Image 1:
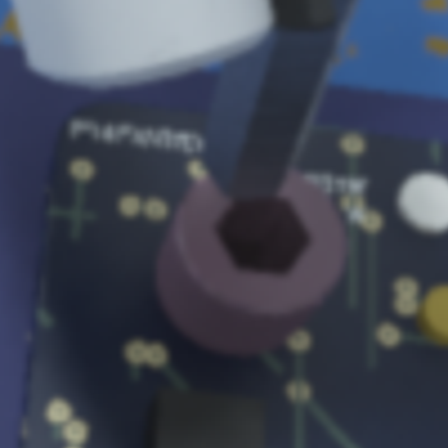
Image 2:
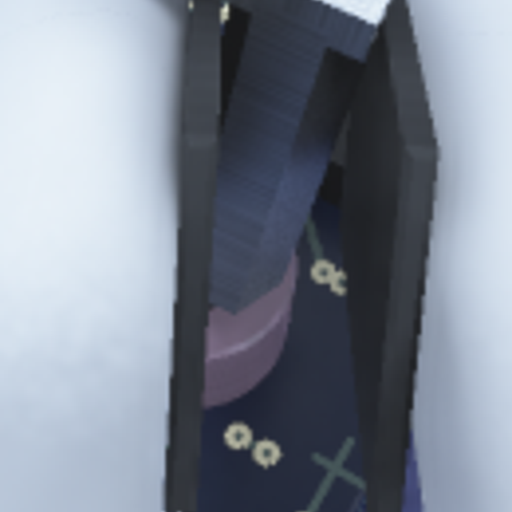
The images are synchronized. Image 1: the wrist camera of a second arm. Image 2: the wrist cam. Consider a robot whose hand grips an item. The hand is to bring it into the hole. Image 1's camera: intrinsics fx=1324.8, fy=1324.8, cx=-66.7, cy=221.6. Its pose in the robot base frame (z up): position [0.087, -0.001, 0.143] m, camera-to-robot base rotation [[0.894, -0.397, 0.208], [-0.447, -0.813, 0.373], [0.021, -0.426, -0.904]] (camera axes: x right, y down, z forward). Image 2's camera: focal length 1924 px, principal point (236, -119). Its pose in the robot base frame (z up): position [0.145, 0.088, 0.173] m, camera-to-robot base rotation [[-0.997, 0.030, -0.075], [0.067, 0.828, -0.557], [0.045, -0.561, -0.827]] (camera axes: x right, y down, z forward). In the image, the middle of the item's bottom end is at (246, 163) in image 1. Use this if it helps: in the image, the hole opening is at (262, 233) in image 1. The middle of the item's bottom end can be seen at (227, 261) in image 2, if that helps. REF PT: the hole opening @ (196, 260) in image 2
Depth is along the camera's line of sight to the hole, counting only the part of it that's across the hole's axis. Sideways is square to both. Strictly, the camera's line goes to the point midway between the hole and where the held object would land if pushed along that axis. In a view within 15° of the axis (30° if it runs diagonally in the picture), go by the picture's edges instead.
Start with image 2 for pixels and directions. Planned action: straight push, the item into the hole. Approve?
Not yet. Tilt the item's back end 4.0° left and 2.2° away from the camera, pivoting on its leading end. Twist it 6.9° clockwise, as seen from its back end. Move the item 2.3 mm left and 3.5 mm away from the camera. Then push it straight in.
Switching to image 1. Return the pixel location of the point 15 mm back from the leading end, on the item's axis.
(277, 67)
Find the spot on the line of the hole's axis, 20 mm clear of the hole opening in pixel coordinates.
(326, 124)
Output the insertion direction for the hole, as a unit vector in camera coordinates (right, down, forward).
[-0.02, 0.43, 0.90]
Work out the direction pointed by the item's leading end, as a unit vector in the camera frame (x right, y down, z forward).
[0.06, 0.44, 0.90]
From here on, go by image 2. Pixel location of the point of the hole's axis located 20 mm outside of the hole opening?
(205, 143)
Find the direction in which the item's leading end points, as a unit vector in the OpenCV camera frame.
[-0.11, 0.52, 0.85]
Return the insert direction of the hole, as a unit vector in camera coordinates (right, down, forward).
[-0.05, 0.56, 0.83]
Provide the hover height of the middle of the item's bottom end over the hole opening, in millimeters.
8.6 mm
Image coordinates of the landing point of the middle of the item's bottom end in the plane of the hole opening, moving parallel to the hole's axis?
(222, 306)
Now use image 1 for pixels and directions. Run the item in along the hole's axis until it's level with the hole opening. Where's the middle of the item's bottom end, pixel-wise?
(224, 207)
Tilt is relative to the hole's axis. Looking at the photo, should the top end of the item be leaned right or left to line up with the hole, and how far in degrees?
Right, 4.3°
